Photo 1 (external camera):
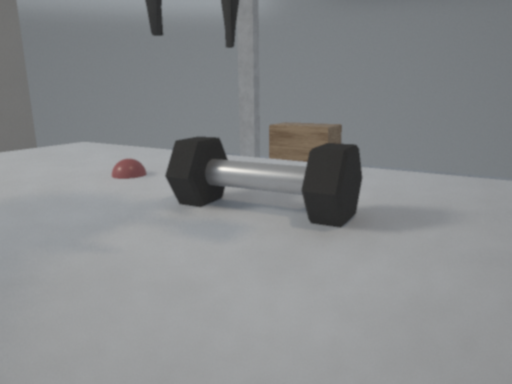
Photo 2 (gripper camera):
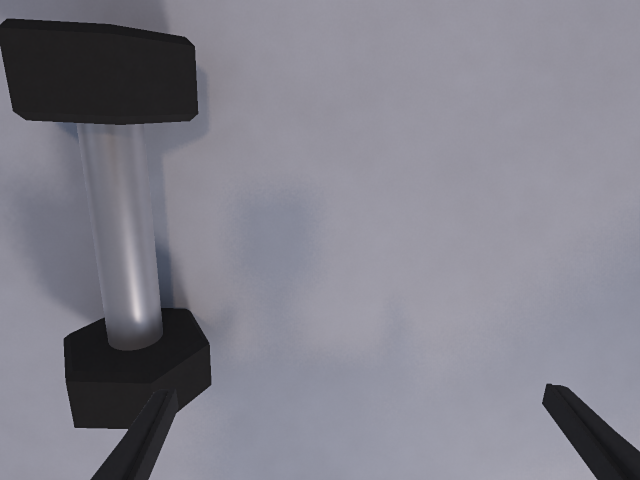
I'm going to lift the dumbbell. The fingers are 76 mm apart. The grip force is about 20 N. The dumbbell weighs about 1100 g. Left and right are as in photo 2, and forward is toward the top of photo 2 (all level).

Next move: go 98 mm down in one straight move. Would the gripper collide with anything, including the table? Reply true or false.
false
